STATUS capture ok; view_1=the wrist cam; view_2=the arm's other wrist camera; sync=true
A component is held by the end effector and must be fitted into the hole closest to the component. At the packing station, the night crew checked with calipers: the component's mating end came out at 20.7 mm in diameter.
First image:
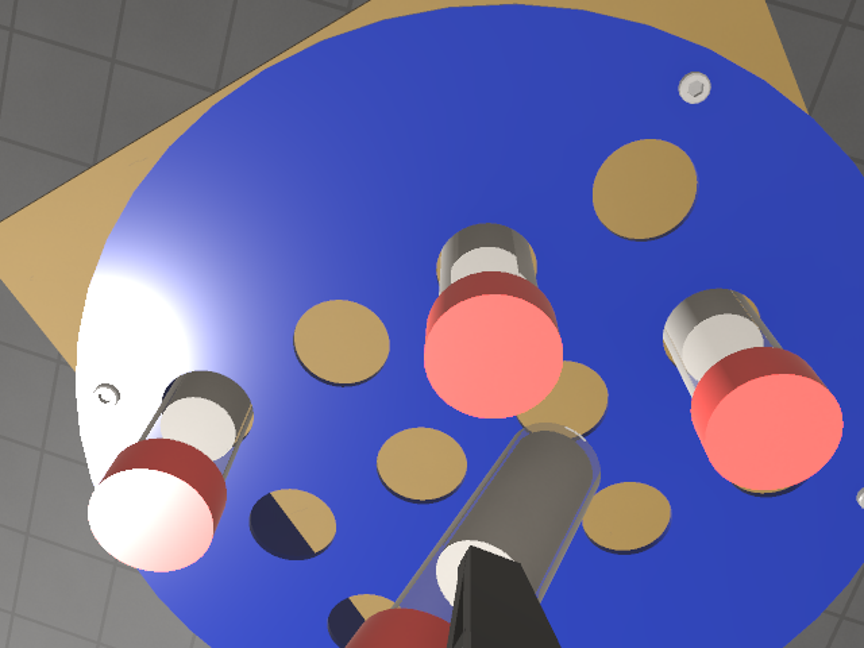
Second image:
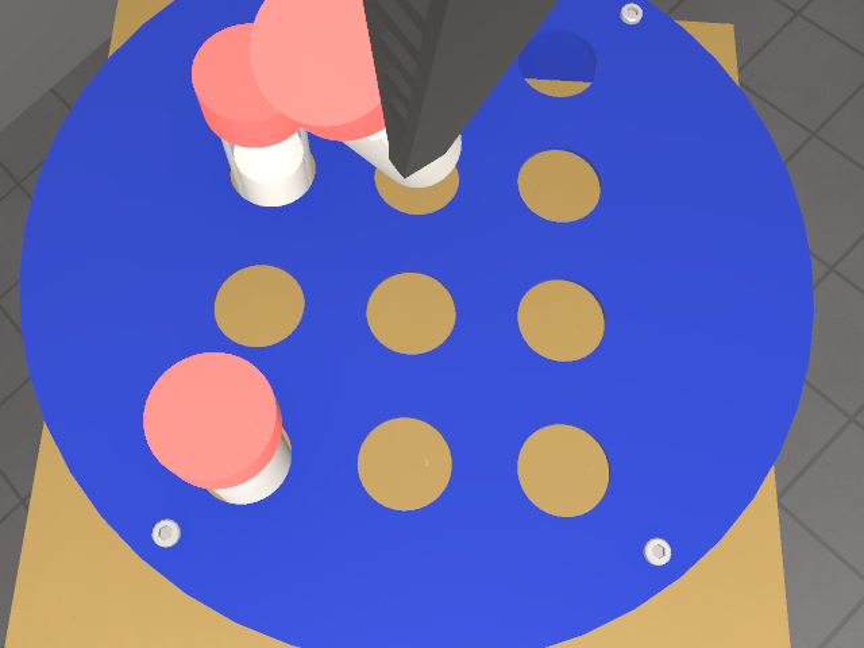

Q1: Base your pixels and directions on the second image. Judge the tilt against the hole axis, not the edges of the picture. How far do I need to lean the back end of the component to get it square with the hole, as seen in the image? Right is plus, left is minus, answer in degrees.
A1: 11.3°
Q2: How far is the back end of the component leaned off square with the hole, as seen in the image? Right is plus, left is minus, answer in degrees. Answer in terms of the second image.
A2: -11.3°
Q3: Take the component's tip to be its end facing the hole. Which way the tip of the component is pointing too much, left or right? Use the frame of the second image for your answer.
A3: It points too much to the right.
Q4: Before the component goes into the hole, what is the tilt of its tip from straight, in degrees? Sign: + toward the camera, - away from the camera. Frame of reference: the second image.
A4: -19.7°
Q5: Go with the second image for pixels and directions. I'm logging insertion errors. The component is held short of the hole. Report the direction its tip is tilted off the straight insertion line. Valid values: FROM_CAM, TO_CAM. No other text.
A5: FROM_CAM
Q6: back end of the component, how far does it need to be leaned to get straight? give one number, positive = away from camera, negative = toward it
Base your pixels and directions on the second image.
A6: +19.7°
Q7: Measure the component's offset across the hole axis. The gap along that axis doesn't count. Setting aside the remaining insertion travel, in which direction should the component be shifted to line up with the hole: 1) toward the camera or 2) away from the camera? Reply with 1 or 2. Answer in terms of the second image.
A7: 2
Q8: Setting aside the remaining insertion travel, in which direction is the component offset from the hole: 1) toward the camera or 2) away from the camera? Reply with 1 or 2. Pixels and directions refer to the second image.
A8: 1
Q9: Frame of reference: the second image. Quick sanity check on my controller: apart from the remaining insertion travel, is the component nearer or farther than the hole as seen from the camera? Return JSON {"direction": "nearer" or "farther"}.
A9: {"direction": "nearer"}
